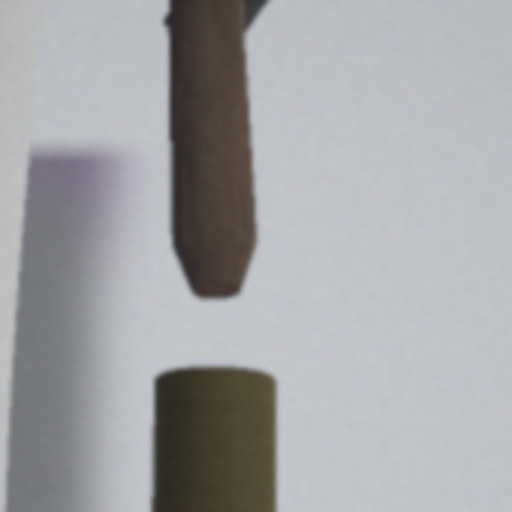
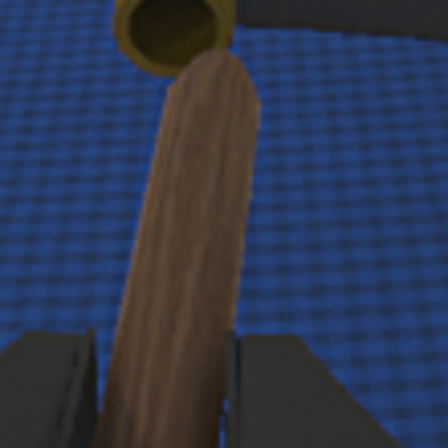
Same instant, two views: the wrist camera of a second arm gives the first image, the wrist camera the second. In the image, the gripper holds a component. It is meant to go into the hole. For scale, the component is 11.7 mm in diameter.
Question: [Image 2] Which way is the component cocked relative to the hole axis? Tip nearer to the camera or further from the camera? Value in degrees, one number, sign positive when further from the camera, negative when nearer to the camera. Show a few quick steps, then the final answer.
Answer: Tip at [218, 71]
50 mm back along its center line: [167, 376]
If it were straight, that would be at [216, 360]
The difference has a component of 20.0 px further from the camera
At about 6.95 px/mm, that's 20.0 / 6.95 = 2.9 mm
Its tail end leans asin(2.9 / 50) = 3° that way, so its tip points nearer to the camera
Answer: -3
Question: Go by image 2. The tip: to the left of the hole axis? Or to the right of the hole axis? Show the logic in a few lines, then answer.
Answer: Tip at [218, 71], hole at [173, 29]
Gap along the axis ≈ 10.5 mm
Pushed straight in, it lands at [218, 27]
Its miss has a component of 45.3 px to the right
Scale that way ≈ 7.44 px/mm
Offset = 45.3 / 7.44 = 6.1 mm
Answer: right
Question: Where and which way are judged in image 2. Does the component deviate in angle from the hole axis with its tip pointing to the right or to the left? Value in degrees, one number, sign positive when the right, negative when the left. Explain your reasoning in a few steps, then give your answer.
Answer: Tip at [218, 71]
50 mm back along its center line: [167, 376]
If it were straight, that would be at [216, 360]
The difference has a component of 48.7 px to the left
At about 10.36 px/mm, that's 48.7 / 10.36 = 4.7 mm
Its tail end leans asin(4.7 / 50) = 5° that way, so its tip points to the right
Answer: 5
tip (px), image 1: [216, 290]
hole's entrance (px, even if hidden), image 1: [215, 378]
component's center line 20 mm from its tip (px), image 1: [211, 160]
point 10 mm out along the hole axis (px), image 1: [216, 307]
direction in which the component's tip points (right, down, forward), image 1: [0.05, 0.96, -0.29]
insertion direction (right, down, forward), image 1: [-0.01, 0.98, -0.19]
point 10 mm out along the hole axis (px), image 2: [170, 70]
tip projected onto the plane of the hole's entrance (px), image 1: [215, 368]
